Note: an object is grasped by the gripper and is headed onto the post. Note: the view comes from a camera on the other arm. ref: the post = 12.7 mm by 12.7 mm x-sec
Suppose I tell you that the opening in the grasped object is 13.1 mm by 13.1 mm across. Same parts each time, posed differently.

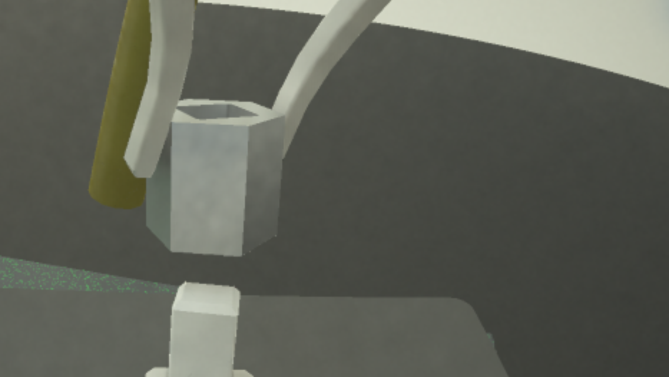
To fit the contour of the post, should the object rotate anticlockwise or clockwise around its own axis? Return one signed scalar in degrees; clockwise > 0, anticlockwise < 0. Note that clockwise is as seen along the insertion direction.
29.8
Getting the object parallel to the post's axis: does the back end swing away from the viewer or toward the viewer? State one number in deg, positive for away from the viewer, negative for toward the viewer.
5.9
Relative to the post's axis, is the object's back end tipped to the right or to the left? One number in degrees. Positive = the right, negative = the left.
-1.7

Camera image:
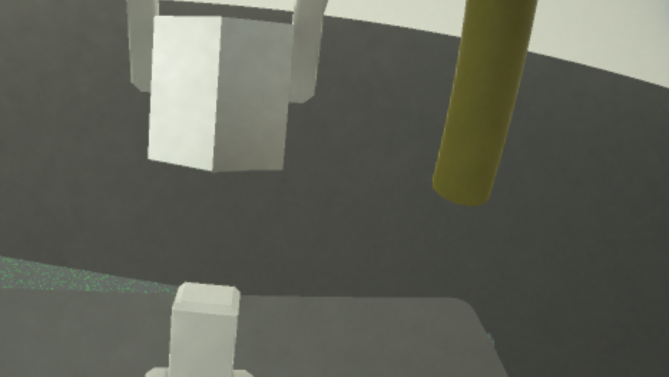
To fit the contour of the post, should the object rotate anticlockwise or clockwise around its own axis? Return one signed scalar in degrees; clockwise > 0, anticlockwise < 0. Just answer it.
0.0
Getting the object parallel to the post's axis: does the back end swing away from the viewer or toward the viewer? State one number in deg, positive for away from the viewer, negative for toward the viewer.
0.0
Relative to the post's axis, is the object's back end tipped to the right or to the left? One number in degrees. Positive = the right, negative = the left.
0.0

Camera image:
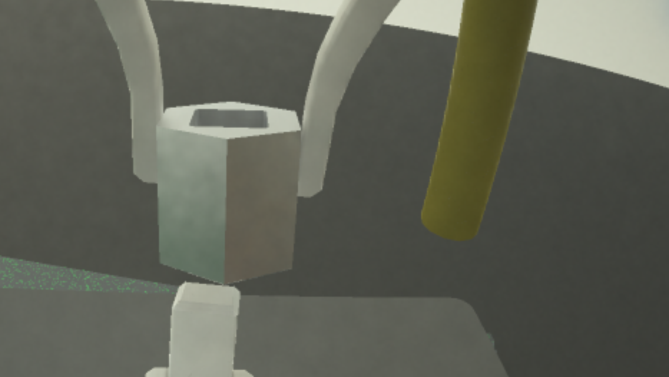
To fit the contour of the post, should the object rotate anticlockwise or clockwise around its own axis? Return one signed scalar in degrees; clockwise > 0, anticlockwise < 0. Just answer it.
1.1
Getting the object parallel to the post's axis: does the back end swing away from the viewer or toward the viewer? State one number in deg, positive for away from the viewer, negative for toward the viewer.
7.7
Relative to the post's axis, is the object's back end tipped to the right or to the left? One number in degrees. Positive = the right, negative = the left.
-2.9

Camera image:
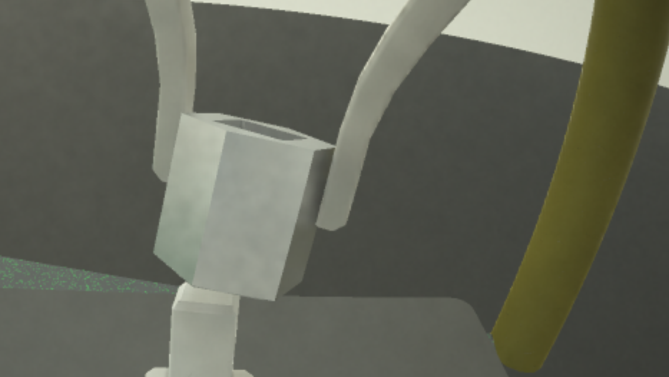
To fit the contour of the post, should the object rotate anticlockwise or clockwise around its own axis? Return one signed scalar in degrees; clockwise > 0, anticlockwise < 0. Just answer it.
-23.3
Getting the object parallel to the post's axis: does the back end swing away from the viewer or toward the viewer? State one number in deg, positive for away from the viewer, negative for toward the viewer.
0.0
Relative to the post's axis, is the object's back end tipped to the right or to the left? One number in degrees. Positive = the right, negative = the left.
8.4

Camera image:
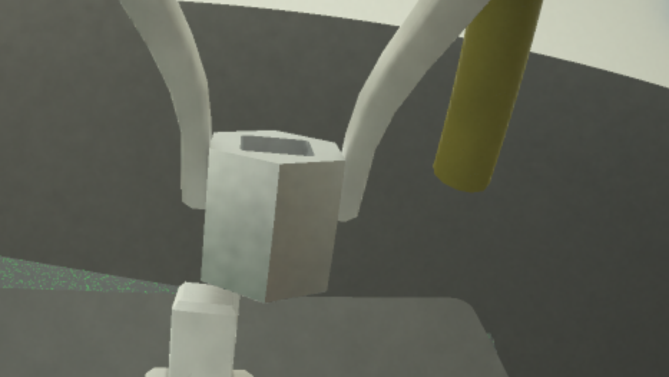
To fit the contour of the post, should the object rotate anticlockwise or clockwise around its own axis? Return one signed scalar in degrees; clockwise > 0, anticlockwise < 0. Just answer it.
1.1
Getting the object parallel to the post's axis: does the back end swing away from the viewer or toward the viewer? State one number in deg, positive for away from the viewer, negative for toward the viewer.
4.5

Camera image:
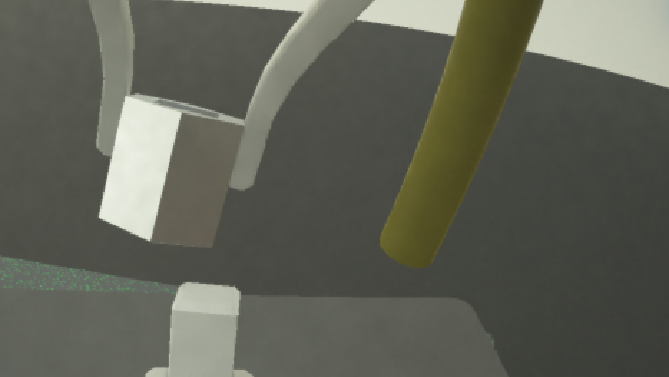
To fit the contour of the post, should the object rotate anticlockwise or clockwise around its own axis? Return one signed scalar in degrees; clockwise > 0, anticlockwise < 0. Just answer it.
1.3
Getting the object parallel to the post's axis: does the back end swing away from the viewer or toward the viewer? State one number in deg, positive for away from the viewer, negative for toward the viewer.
-1.0
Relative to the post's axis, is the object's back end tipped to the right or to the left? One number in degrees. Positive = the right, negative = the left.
10.6

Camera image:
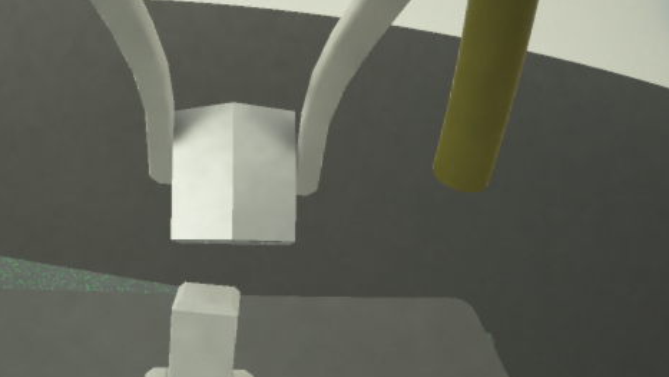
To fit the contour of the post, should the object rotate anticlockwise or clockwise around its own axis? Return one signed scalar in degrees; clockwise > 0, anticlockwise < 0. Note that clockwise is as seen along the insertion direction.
0.0
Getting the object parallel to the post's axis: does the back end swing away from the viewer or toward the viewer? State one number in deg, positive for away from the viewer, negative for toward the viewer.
-18.7
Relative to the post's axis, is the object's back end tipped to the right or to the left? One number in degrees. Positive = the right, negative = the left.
-3.5

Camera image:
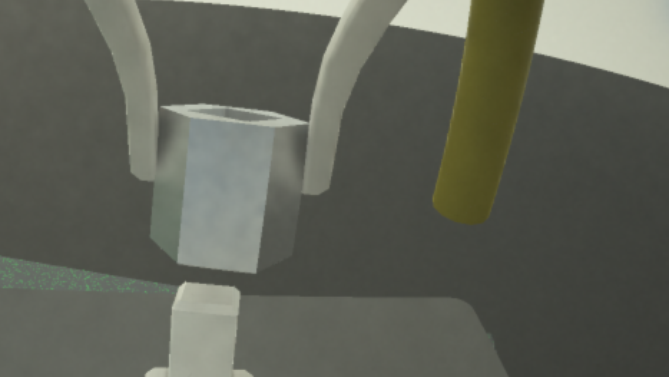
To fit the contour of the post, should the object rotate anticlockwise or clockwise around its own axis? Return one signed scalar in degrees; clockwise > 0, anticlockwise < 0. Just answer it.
-29.9
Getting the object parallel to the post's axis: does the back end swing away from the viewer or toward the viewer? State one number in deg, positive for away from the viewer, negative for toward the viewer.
0.9
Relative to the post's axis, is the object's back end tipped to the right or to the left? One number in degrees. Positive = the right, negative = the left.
2.1
